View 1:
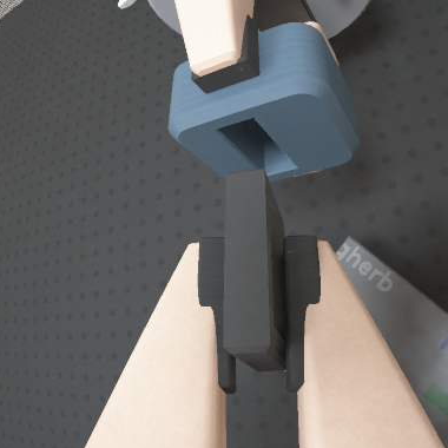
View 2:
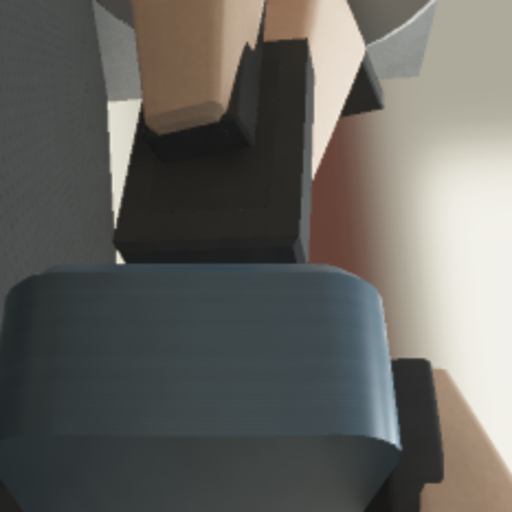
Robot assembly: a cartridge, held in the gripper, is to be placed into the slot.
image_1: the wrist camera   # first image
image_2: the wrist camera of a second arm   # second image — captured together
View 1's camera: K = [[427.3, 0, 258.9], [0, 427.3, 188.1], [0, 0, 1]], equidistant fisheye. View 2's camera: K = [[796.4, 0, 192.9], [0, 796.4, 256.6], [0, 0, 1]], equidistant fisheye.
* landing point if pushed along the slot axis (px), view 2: (210, 357)
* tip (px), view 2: (209, 261)
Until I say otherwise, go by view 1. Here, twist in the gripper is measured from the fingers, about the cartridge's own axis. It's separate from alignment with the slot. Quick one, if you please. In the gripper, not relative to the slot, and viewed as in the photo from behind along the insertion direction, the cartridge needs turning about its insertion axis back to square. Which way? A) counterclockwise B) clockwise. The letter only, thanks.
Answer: B
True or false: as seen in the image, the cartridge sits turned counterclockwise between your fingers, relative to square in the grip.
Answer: True
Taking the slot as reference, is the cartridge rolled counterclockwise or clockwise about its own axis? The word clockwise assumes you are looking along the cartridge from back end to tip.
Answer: clockwise
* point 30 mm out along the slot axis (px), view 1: (264, 274)
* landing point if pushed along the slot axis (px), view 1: (256, 146)
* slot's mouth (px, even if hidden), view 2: (194, 357)
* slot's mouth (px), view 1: (259, 150)
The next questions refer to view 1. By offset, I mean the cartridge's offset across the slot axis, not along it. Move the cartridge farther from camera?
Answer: Yes
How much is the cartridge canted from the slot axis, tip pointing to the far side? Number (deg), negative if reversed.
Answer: 7
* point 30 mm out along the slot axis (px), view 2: (194, 159)
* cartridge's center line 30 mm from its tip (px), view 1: (260, 333)
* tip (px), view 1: (258, 198)
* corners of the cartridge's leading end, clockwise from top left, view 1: (232, 172), (260, 168), (279, 219), (255, 222)
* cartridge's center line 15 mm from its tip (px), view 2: (221, 166)
